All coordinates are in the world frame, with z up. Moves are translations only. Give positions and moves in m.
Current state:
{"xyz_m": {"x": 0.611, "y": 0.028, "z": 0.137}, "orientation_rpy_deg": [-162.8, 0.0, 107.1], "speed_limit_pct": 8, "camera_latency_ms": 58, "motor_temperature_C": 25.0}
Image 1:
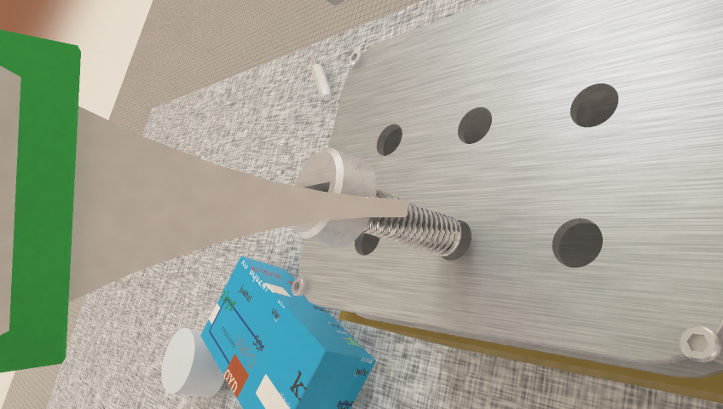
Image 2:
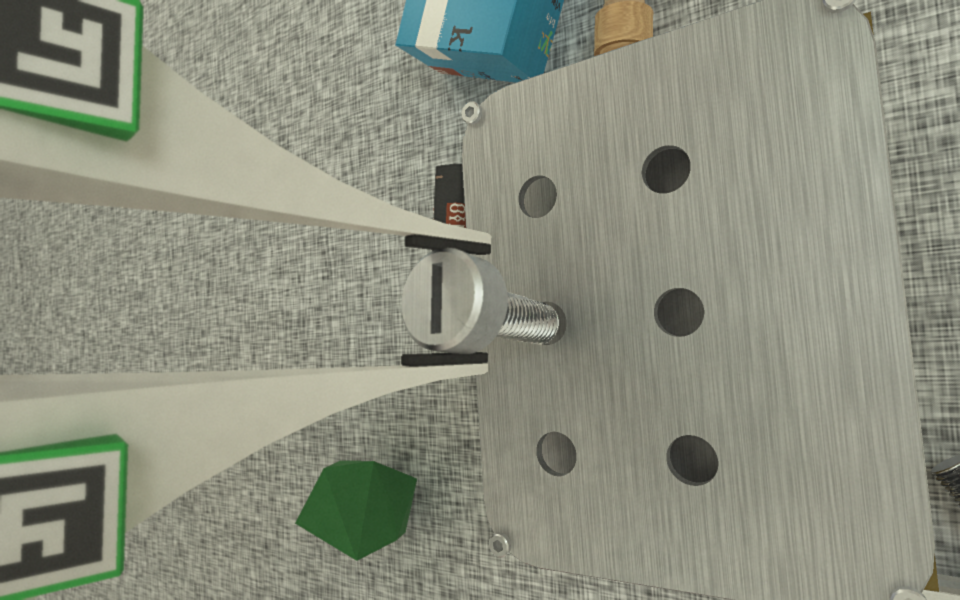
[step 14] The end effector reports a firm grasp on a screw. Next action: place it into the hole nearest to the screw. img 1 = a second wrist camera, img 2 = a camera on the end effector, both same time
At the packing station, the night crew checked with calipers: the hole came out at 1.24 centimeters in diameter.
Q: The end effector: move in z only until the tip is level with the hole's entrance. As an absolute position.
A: {"x": 0.611, "y": 0.028, "z": 0.134}
